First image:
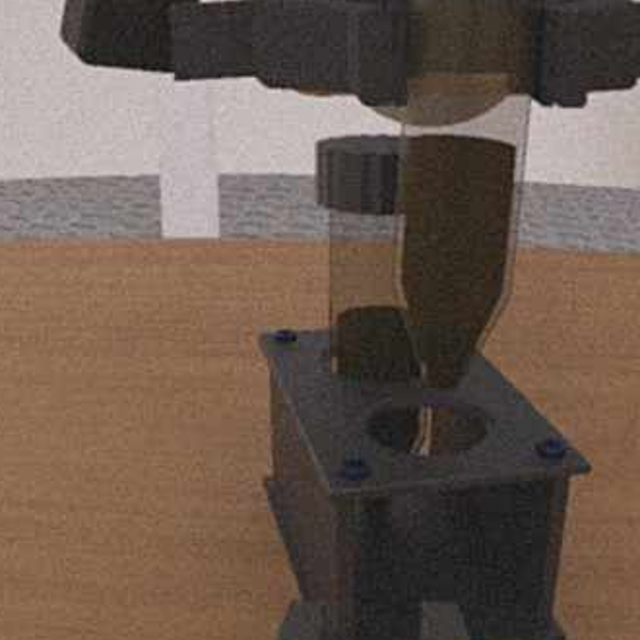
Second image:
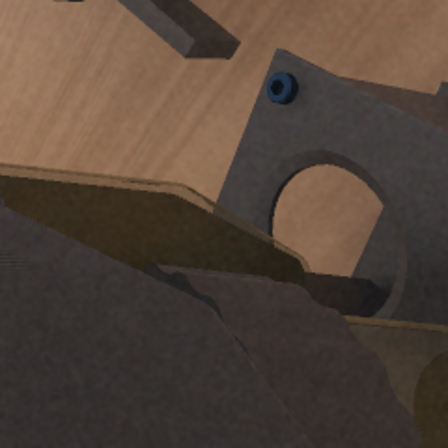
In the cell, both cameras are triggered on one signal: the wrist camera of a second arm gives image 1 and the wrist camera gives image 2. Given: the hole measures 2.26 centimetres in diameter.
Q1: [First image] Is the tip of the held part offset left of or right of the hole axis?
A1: right
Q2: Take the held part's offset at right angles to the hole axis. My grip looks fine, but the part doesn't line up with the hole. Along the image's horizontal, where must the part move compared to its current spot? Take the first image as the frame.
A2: To the left of it.
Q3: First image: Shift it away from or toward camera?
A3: Toward
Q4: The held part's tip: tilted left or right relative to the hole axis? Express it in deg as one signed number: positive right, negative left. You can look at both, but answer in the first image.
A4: -3
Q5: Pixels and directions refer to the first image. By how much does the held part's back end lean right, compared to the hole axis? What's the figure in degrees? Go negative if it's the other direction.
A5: +3
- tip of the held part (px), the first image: x=442, y=389
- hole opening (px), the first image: x=426, y=422
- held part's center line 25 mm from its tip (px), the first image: x=453, y=260
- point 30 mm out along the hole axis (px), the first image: x=432, y=266
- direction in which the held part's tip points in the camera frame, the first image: [-0.04, 0.88, 0.47]
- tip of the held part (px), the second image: x=297, y=272
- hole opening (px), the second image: x=319, y=239
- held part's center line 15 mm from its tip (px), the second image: x=205, y=264
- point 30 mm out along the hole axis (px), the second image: x=142, y=217
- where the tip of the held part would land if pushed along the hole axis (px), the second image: x=326, y=276
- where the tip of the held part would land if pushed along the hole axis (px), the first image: x=440, y=414
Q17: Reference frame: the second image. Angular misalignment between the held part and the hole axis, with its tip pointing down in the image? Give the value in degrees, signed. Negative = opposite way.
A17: -1
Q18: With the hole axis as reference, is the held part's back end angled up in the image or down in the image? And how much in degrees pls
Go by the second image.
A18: 1° down
